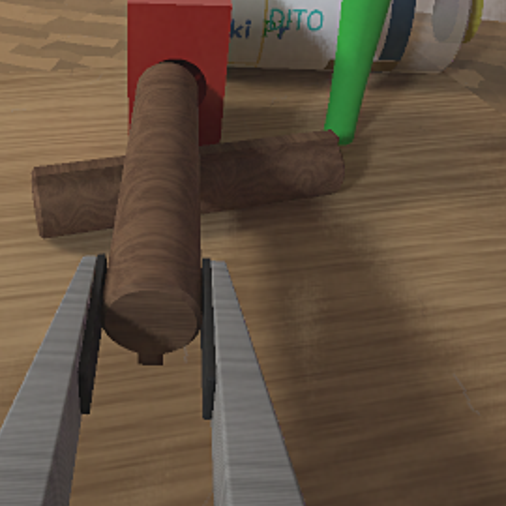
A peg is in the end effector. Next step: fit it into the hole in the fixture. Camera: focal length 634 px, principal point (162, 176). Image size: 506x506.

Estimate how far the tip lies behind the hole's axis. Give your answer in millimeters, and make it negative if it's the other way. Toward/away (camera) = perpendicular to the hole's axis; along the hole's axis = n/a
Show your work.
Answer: Tip at (167, 89), hole at (175, 88)
Gap along the axis ≈ 1.7 mm
Pushed straight in, it lands at (167, 87)
Its miss has a component of 0.2 px toward the viewer
Scale that way ≈ 2.55 px/mm
Offset = 0.2 / 2.55 = 0.1 mm
=> -0.1
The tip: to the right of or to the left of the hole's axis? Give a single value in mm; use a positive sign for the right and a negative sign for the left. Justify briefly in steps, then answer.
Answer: Tip at (167, 89), hole at (175, 88)
Gap along the axis ≈ 1.7 mm
Pushed straight in, it lands at (167, 87)
Its miss has a component of 7.8 px to the left
Scale that way ≈ 2.81 px/mm
Offset = 7.8 / 2.81 = 2.8 mm
=> -2.8
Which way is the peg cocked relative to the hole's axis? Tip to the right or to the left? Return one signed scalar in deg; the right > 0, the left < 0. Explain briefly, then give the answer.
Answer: Tip at (167, 89)
50 mm back along its center line: (161, 166)
If it were straight, that would be at (162, 166)
The difference has a component of 1.1 px to the left
At about 3.46 px/mm, that's 1.1 / 3.46 = 0.3 mm
Its back end leans asin(0.3 / 50) = 0° that way
=> 0
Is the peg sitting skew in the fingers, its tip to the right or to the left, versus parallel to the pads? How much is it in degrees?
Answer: 0°
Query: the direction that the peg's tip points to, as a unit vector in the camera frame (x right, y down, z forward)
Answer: [0.04, -0.55, 0.83]
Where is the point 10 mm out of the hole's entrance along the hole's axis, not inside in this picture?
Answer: (174, 100)
